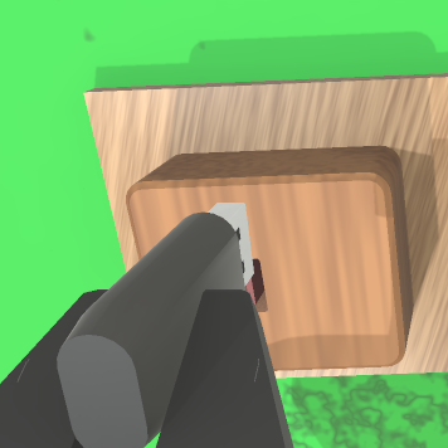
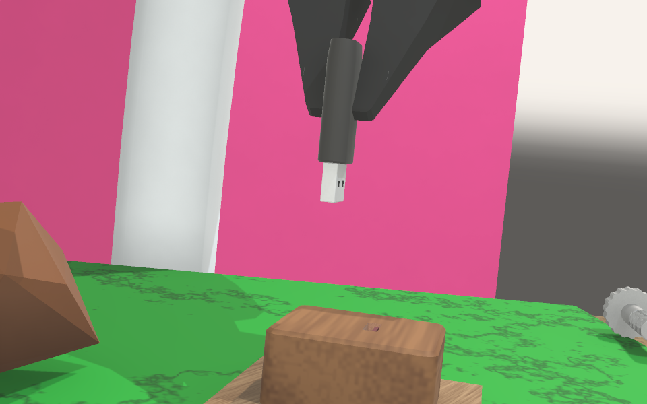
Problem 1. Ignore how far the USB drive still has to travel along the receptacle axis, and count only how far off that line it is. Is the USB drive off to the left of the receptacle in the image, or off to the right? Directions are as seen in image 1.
It's off to the right.

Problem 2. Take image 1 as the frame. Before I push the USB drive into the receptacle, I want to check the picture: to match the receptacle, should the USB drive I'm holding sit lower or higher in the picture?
lower

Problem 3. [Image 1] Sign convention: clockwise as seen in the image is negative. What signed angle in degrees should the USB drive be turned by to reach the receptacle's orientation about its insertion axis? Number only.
2
